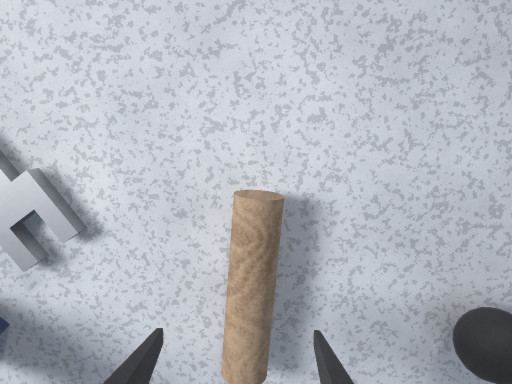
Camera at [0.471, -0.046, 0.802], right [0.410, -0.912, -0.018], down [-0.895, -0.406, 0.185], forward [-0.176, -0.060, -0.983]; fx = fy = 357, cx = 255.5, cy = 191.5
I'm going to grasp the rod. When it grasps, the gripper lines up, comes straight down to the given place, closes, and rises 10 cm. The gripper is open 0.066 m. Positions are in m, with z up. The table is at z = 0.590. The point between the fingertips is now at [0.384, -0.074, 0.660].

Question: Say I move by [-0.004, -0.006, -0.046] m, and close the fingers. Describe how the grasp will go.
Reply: It slips out of the fingers as they lift.
